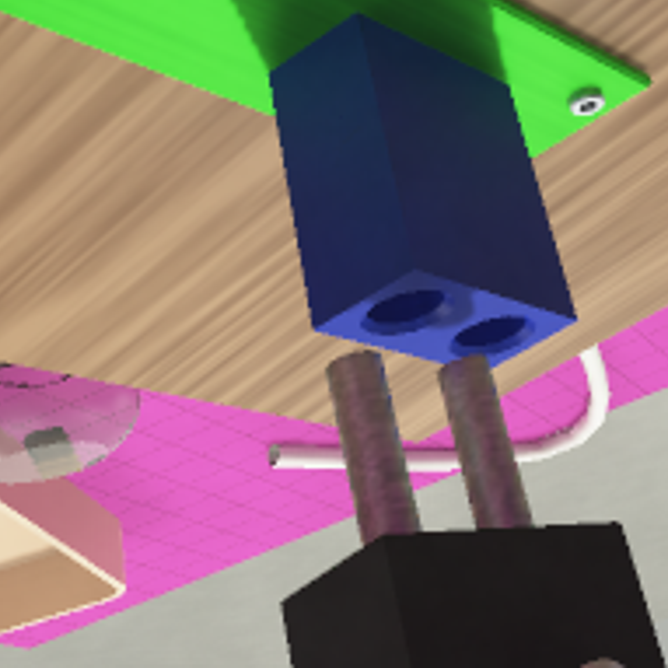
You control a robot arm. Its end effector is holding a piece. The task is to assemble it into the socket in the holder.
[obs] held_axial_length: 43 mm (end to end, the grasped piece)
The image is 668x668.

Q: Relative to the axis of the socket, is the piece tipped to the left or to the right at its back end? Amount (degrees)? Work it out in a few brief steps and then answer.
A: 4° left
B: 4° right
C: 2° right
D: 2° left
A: Tip at (409, 365)
20 mm back along its center line: (470, 614)
If it were straight, that would be at (462, 614)
The difference has a component of 7.6 px to the right
At about 13.18 px/mm, that's 7.6 / 13.18 = 0.6 mm
Its back end leans asin(0.6 / 20) = 2° that way, so its tip points to the left
Final answer: C

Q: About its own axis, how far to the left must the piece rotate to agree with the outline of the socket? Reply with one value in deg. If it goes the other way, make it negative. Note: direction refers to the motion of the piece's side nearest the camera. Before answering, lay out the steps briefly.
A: Across its tip, its midline runs from (331, 362) to (481, 367)
Matched to the socket, that would run from (345, 353) to (468, 375)
So it's rolled about 12° to the left
Final answer: -12

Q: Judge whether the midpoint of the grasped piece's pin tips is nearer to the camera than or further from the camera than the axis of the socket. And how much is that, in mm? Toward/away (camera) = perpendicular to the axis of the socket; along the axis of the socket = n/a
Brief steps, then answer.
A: Tip at (409, 365), socket at (451, 325)
Gap along the axis ≈ 4.0 mm
Pushed straight in, it lands at (400, 320)
Its miss has a component of 17.5 px nearer to the camera
Scale that way ≈ 4.64 px/mm
Offset = 17.5 / 4.64 = 3.8 mm
Final answer: Nearer, 3.8 mm
